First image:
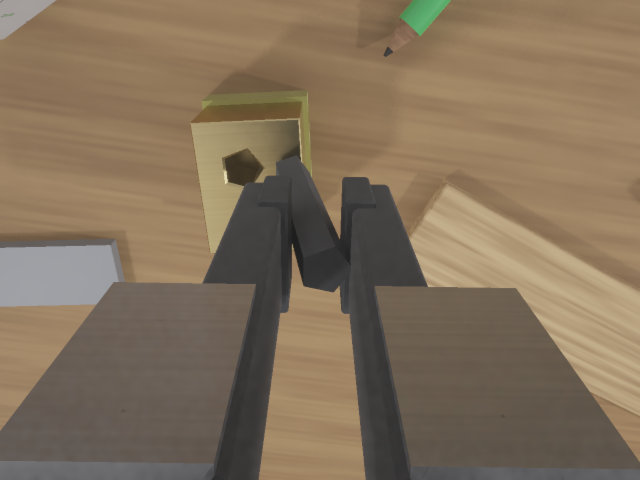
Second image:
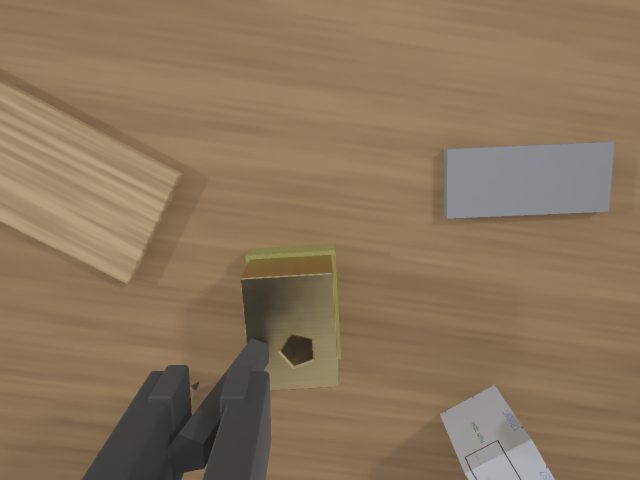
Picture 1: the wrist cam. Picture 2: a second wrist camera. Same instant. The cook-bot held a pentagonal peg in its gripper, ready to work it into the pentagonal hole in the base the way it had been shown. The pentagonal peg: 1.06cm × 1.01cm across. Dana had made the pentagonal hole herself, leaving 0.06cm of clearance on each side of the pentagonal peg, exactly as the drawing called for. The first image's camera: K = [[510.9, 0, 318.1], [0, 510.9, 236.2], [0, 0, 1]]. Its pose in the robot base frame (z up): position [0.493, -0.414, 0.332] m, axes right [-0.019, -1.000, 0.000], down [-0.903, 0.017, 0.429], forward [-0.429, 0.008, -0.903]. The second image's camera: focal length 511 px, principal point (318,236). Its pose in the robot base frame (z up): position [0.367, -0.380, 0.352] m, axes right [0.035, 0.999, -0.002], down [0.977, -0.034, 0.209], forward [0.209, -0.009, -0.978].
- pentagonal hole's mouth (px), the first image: (242,170)
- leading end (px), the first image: (290,172)
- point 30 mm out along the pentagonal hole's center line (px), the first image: (226,207)
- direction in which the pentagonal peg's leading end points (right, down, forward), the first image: [-0.16, -0.44, 0.88]
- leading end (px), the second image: (256,352)
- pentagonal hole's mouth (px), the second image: (298,351)
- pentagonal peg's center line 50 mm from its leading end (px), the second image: (202,431)
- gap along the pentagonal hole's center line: 1.1 mm
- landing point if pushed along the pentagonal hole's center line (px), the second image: (256,351)
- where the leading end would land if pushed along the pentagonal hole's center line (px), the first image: (290,171)

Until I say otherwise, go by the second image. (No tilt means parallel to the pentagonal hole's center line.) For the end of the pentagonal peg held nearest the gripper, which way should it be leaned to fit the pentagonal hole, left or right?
right

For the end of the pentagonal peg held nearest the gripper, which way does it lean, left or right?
left

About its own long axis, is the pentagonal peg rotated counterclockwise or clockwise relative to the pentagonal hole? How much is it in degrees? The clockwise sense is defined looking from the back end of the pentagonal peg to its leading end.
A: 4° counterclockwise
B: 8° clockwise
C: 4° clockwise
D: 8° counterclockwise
C
